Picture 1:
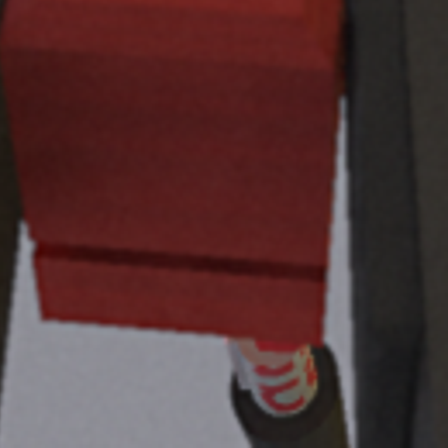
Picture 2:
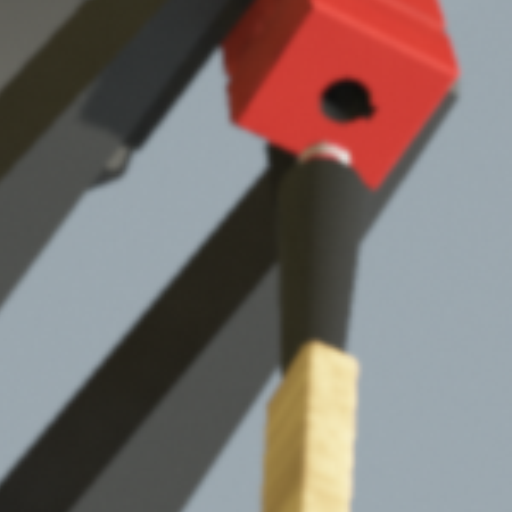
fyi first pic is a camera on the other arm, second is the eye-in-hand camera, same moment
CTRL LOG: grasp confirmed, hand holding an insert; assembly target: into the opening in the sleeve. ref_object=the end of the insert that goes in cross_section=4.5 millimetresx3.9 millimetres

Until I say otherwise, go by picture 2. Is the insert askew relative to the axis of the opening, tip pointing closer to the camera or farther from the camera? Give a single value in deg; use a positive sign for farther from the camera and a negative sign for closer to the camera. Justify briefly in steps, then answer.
Tip at (323, 162)
30 mm back along its center line: (309, 405)
If it were straight, that would be at (374, 434)
The difference has a component of 37.6 px closer to the camera
At about 11.5 px/mm, that's 37.6 / 11.5 = 3.3 mm
Its tail end leans asin(3.3 / 30) = 6° that way, so its tip points farther from the camera
Answer: 6
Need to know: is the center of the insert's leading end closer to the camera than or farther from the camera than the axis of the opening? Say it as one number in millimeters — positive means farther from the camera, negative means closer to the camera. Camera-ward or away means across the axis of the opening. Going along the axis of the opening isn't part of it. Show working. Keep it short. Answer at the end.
Picture 2: tip at (323, 162), opening at (345, 100)
Picture 1: tip at (270, 336), opening at (198, 222)
Let g be the gap along the axis, d the offset away from picture 2's camera, and s the offset to the right in picture 2
s ≈ -2.6 mm
In picture 2 it looks 4.1 mm out along the axis: 0.55 g + 0.83 d + 0.01 s = 4.1
In picture 1 it looks 3.8 mm across the axis (right is positive): -0.78 d - 0.63 s = 3.8
Solving: g = 11.7 mm, d = -2.8 mm
Answer: -2.8
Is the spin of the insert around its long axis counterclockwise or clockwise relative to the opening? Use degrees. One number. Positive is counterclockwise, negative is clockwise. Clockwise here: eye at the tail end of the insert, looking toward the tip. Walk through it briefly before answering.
Across its tip, its midline runs from (297, 149) to (349, 174)
Matched to the opening, that would run from (298, 148) to (348, 176)
So it's rolled about 4° counterclockwise
Answer: 4
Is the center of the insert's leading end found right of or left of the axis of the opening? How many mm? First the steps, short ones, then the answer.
Tip at (323, 162), opening at (345, 100)
Gap along the axis ≈ 11.5 mm
Pushed straight in, it lands at (308, 79)
Its miss has a component of 32.2 px left
Scale that way ≈ 12.41 px/mm
Offset = 32.2 / 12.41 = 2.6 mm
Answer: Left, 2.6 mm
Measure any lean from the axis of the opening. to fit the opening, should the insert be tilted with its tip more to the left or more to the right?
left
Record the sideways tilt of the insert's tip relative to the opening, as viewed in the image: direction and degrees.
Right, 7°
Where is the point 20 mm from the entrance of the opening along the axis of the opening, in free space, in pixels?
(377, 252)
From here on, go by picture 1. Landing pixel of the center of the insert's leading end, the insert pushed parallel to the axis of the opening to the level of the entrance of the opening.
(269, 222)
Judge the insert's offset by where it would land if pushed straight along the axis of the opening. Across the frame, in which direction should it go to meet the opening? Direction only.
left
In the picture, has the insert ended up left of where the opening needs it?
No
